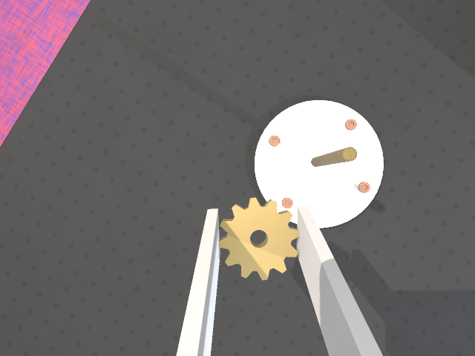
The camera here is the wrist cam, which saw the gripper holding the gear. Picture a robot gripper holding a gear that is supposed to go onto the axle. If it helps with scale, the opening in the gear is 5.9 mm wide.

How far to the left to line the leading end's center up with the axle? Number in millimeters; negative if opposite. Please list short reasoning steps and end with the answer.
Leading end at (257, 235), axle at (350, 154)
Gap along the axis ≈ 3.7 mm
Pushed straight on, it lands at (257, 233)
Its miss has a component of 92.7 px to the left
Scale that way ≈ 2.78 px/mm
Offset = 92.7 / 2.78 = 33.3 mm
Final answer: -33.3
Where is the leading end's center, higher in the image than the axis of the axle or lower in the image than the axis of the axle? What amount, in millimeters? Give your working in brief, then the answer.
Leading end at (257, 235), axle at (350, 154)
Gap along the axis ≈ 3.7 mm
Pushed straight on, it lands at (257, 233)
Its miss has a component of 80.0 px toward the bottom of the picture
Scale that way ≈ 2.76 px/mm
Offset = 80.0 / 2.76 = 29.0 mm
Final answer: 29.0 mm lower
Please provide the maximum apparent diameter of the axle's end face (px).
12
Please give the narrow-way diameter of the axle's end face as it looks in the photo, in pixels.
12
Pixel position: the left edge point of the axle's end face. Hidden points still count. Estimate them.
(344, 154)
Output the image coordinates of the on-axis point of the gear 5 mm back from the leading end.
(258, 237)
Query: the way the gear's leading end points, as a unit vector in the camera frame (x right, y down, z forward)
[0.01, 0.04, 1.00]
